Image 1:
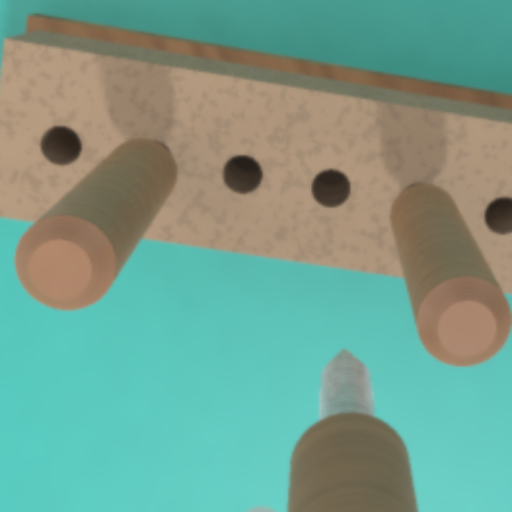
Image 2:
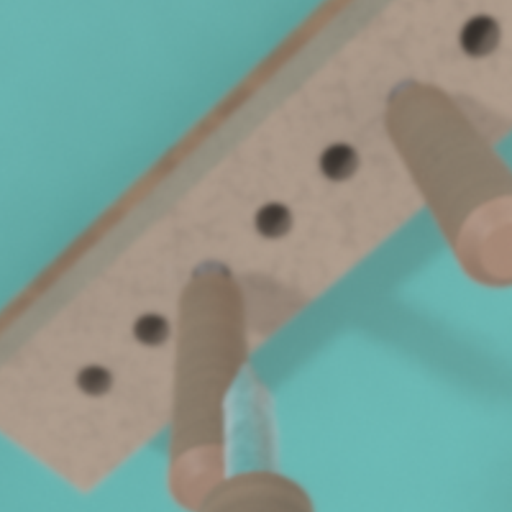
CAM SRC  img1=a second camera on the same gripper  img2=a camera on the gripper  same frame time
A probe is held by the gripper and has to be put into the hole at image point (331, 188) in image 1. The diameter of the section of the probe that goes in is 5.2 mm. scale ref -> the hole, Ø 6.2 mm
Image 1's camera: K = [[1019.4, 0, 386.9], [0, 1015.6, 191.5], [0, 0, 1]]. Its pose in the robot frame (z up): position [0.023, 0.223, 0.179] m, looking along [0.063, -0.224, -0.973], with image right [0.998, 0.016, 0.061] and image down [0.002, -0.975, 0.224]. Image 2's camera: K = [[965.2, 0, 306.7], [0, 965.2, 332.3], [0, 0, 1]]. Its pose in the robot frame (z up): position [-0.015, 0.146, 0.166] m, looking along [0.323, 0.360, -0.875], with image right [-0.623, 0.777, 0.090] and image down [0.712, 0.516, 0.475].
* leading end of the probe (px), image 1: (343, 352)
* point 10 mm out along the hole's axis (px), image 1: (331, 203)
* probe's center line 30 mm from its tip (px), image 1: (351, 492)
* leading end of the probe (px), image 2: (246, 366)
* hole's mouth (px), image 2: (273, 220)
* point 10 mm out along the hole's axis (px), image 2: (277, 246)
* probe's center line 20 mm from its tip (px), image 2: (253, 477)
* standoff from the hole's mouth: 50.6 mm
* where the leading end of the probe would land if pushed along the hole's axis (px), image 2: (234, 201)
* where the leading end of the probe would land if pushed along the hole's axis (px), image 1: (337, 230)
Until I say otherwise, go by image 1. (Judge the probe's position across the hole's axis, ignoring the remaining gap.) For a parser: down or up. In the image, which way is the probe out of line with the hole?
down
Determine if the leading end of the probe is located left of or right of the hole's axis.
right
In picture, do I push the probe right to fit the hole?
No
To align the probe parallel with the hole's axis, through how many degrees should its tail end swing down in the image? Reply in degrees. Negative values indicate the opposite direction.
0
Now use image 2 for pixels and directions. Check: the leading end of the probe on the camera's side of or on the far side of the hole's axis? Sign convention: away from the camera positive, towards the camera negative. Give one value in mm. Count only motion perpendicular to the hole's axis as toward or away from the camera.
-3.9
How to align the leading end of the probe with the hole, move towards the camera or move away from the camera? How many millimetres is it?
away, 3.9 mm
